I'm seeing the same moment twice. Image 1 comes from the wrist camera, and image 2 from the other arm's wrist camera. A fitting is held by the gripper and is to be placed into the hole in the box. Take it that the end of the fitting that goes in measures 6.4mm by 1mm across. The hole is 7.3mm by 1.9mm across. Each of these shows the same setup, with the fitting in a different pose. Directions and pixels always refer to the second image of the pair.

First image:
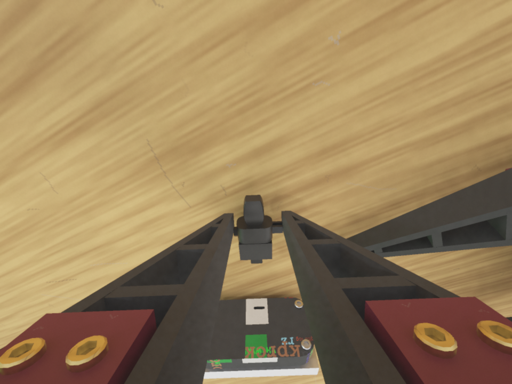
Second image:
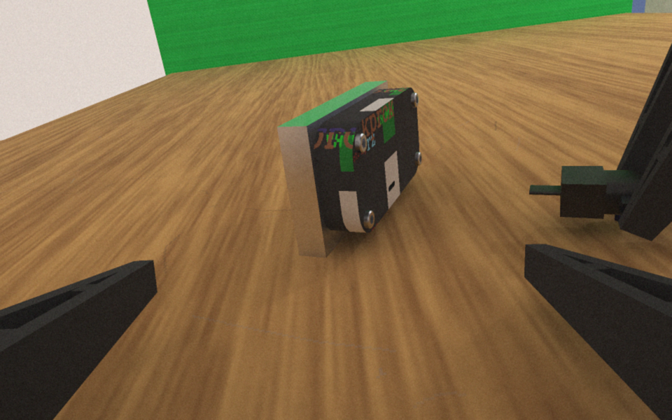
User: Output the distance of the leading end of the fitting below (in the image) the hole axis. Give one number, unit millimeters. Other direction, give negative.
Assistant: 0.0
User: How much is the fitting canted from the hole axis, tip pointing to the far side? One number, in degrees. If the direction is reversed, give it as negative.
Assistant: 0.0
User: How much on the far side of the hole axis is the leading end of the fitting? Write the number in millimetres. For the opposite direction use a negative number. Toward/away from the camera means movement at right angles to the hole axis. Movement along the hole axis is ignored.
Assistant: 0.0
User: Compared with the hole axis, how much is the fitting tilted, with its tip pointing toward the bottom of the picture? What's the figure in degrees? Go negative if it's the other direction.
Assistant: 0.0
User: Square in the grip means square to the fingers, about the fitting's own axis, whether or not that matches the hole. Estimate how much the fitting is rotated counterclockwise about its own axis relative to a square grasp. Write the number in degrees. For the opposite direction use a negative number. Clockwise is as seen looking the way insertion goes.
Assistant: 0.0
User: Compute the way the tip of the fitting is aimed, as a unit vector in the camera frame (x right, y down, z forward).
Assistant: [-0.91, -0.05, 0.41]
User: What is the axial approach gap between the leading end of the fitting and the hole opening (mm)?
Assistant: 44.3

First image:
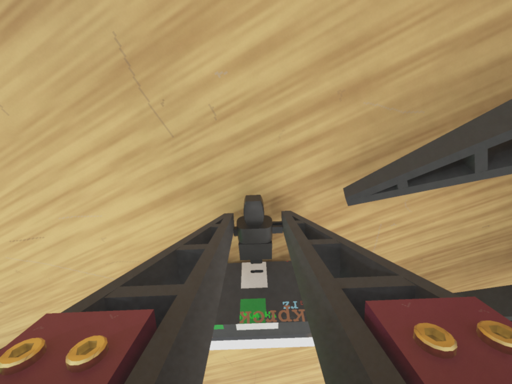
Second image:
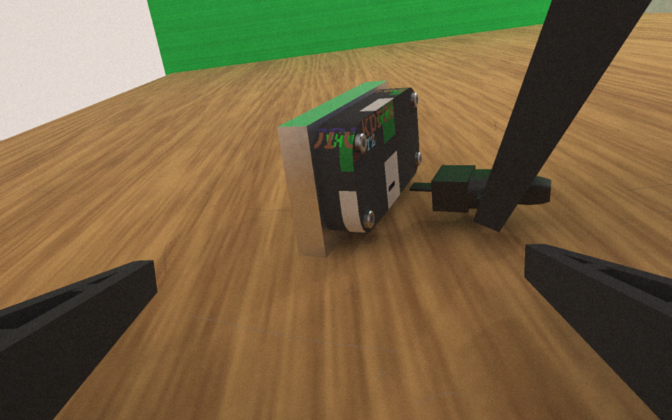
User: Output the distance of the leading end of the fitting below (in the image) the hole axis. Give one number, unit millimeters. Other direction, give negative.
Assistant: 0.0
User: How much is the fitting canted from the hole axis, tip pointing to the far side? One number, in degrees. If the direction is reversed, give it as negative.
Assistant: 0.2
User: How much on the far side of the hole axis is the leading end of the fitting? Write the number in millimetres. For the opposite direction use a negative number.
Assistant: 0.0
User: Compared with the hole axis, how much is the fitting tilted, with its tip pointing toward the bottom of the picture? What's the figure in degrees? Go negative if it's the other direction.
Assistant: -0.1
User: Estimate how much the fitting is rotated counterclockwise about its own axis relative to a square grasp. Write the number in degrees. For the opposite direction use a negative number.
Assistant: 0.0
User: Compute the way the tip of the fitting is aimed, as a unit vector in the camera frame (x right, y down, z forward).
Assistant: [-0.91, -0.05, 0.41]
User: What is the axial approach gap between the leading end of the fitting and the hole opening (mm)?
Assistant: 7.1
